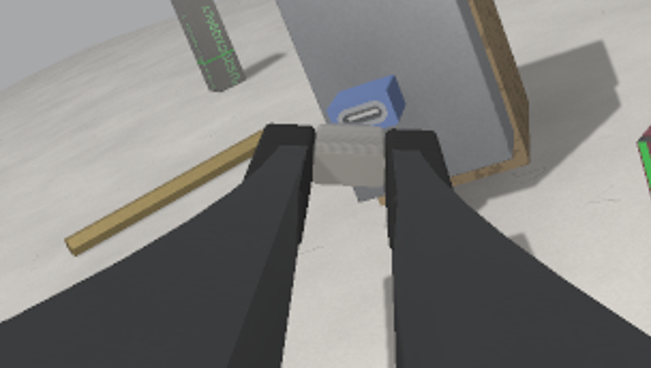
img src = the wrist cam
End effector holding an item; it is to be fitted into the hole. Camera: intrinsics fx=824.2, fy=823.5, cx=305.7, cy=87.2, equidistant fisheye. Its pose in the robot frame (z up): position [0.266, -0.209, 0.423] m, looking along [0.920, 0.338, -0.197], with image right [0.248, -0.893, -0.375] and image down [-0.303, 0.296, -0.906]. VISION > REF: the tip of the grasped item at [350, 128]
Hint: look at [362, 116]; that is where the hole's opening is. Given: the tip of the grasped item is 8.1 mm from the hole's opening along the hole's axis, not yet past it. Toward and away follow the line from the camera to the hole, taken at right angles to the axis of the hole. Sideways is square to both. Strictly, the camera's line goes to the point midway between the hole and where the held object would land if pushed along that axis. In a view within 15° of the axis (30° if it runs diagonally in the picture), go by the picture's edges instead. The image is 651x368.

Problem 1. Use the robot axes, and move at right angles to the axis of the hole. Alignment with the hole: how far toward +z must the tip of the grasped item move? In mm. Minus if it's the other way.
0
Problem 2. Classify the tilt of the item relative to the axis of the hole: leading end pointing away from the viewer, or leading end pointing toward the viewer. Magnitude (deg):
Away, 9 deg
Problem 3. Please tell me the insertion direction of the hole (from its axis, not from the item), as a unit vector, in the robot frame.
[1.00, 0.00, 0.00]
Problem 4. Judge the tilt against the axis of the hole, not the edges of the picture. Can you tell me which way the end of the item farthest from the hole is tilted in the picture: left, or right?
Right
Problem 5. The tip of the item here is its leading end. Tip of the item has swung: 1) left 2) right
1
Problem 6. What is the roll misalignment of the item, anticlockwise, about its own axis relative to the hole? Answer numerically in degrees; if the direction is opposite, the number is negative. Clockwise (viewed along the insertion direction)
-24
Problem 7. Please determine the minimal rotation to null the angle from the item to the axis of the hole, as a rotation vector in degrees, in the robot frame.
[0, 0, -12]
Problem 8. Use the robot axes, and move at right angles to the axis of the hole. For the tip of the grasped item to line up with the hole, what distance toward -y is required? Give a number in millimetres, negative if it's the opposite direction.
1
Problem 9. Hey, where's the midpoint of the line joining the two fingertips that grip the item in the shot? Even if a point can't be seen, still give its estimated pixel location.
[349, 150]
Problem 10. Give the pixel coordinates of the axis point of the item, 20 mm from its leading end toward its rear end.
[349, 161]
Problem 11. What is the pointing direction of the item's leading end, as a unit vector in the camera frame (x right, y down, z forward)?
[0.06, -0.23, 0.97]
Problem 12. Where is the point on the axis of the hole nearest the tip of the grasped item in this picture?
[354, 130]
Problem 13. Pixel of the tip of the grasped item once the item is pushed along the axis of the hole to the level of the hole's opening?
[358, 115]
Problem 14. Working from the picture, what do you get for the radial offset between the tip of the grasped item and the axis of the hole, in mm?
1 mm
